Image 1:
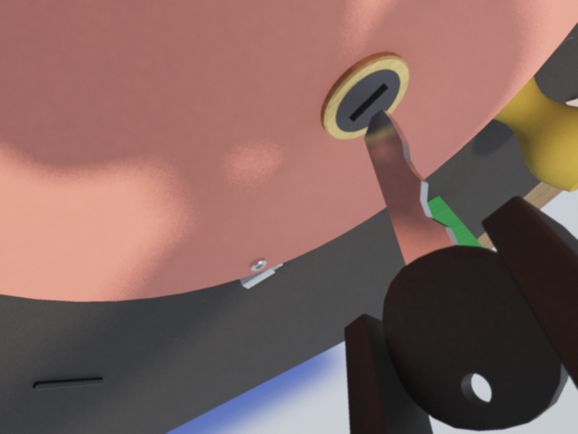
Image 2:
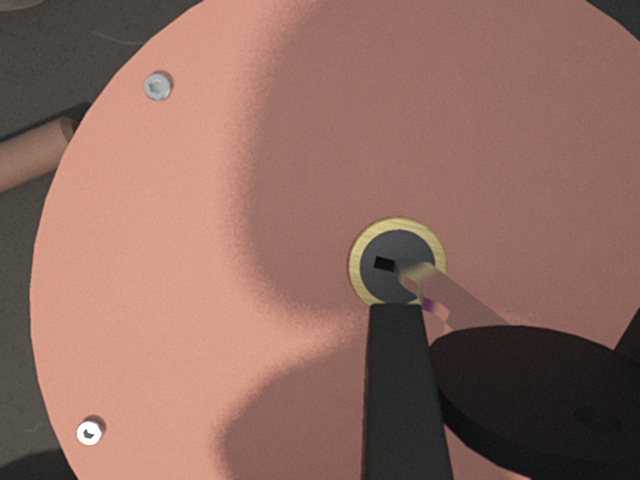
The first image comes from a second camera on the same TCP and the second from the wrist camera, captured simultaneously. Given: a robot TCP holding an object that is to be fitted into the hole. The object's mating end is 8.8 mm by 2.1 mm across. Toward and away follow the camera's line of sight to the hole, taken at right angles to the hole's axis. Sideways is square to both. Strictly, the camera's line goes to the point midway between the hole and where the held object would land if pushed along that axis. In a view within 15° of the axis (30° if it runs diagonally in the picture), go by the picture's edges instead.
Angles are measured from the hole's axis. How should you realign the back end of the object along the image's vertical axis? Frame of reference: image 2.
Tilt it up
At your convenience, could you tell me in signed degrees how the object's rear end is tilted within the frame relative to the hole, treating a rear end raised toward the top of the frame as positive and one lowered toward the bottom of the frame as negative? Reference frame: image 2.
-10°
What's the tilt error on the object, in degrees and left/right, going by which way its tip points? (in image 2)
14° left
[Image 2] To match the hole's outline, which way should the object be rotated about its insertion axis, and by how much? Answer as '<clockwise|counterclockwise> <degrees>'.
clockwise 13
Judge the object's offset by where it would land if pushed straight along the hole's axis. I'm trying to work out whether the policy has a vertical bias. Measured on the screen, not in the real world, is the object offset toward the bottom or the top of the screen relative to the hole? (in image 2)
Top
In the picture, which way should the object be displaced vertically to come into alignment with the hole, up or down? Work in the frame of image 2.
Down
